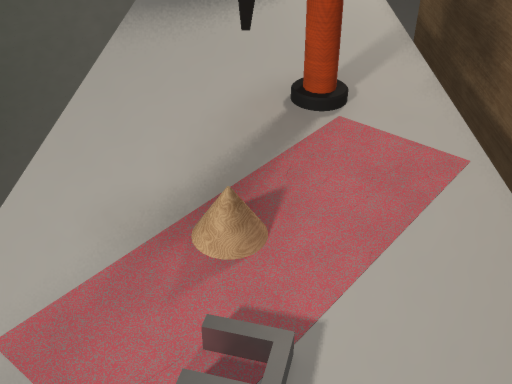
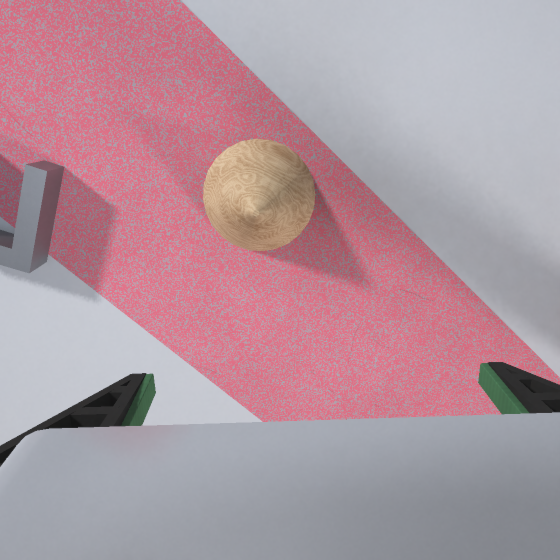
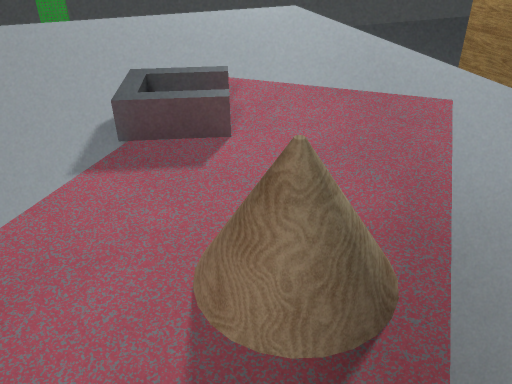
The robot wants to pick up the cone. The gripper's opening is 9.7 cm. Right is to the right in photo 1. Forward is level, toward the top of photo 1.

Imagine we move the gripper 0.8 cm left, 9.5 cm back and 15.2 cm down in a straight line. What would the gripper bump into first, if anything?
Nothing
